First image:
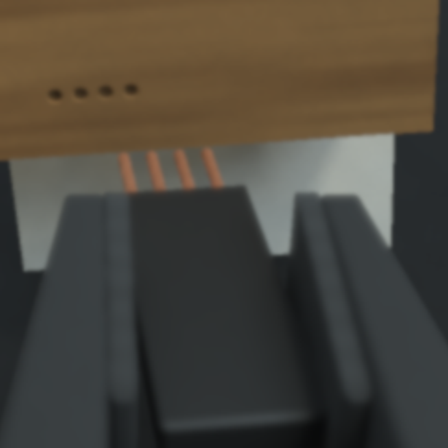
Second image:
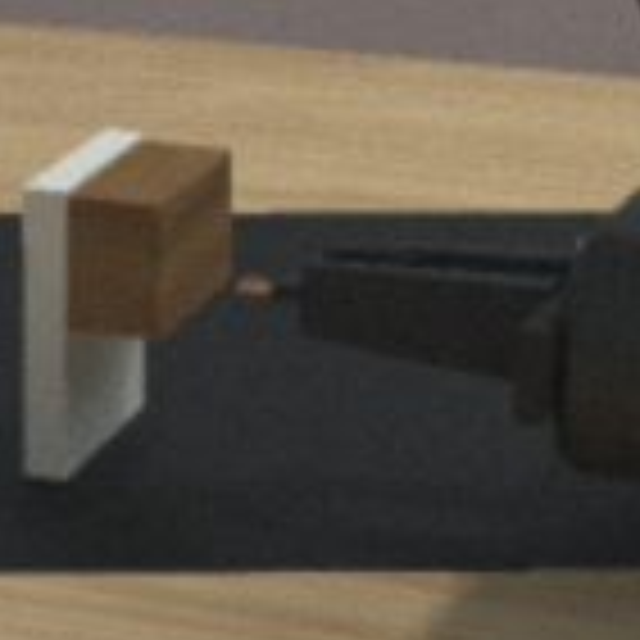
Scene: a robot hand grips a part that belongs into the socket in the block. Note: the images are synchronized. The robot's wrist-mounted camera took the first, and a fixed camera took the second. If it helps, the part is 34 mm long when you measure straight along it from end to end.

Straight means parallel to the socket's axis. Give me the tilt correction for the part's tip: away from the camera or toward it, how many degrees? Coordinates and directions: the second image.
Away from the camera, 5°
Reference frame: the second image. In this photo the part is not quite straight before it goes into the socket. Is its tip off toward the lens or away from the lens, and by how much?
Toward the lens, 5°
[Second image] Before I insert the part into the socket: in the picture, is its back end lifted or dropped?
Lifted
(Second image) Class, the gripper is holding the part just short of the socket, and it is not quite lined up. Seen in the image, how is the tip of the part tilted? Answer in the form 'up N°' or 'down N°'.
down 5°
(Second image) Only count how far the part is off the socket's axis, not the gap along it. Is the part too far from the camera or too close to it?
Too far from the camera, by 6 mm.
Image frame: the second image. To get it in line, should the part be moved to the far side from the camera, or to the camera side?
To the camera side, 6 mm.
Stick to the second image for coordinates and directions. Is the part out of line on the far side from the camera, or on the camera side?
On the far side from the camera, 6 mm.
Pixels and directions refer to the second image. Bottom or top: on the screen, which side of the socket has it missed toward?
top
